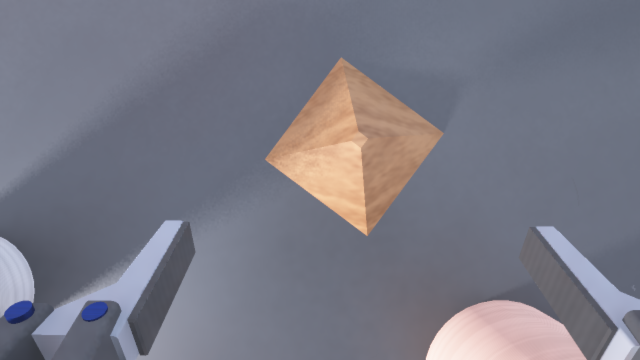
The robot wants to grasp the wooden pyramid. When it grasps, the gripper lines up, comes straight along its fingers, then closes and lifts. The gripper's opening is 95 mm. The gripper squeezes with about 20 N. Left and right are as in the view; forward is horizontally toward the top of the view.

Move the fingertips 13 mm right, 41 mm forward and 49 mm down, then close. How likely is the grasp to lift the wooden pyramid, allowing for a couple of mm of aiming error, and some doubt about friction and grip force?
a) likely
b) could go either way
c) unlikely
c

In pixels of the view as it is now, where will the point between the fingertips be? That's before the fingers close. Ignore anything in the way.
(376, 125)

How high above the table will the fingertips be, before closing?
17 mm

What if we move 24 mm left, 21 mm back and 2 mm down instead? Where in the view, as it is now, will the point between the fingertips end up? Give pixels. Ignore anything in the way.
(275, 311)

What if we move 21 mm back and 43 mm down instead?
(347, 276)

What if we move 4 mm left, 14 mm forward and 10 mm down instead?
(342, 190)
